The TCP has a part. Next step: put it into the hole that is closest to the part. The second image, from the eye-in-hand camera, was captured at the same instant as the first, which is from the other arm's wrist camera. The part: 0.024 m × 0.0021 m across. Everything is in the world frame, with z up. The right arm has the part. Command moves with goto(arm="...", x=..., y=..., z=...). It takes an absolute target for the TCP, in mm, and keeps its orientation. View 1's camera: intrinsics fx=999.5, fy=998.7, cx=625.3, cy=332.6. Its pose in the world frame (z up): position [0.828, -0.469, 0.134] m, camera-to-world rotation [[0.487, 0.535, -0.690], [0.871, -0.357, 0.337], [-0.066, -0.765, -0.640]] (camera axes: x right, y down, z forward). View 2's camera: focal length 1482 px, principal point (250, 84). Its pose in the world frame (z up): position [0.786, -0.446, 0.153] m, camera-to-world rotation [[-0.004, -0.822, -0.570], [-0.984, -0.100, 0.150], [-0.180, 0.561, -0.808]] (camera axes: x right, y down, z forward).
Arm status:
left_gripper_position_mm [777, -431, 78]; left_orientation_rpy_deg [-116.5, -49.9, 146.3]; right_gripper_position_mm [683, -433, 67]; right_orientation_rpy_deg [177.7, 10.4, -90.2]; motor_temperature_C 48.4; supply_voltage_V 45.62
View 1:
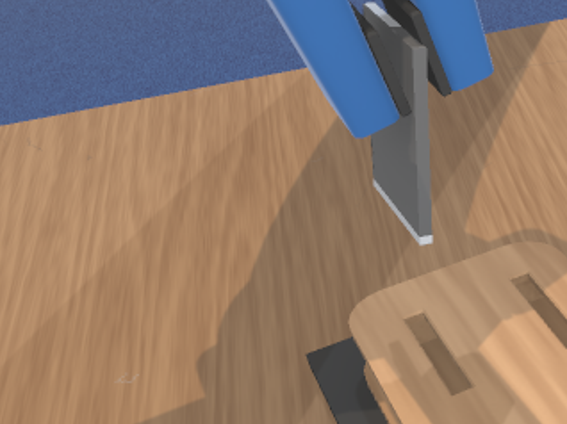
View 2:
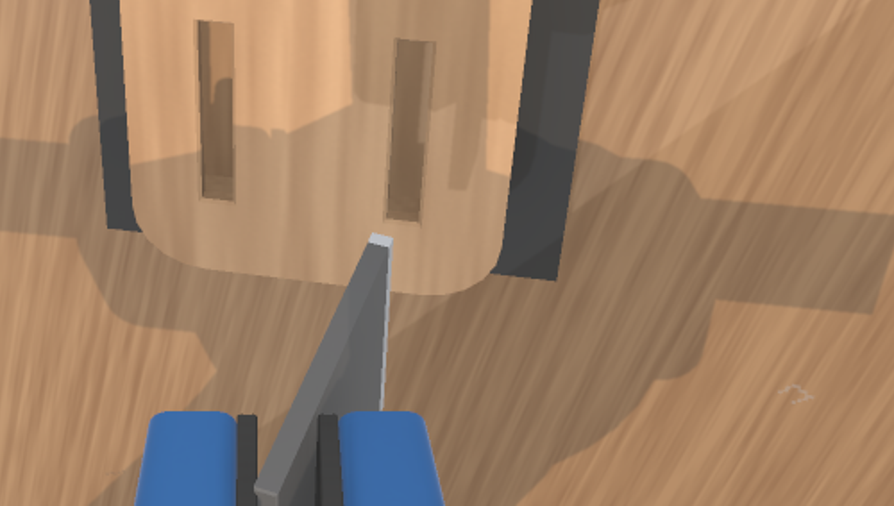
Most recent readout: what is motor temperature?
48.4 C
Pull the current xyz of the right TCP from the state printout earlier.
[683, -433, 67]
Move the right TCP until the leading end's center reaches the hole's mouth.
goto(arm="right", x=685, y=-433, z=38)
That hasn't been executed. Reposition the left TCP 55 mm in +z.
goto(arm="left", x=777, y=-431, z=133)
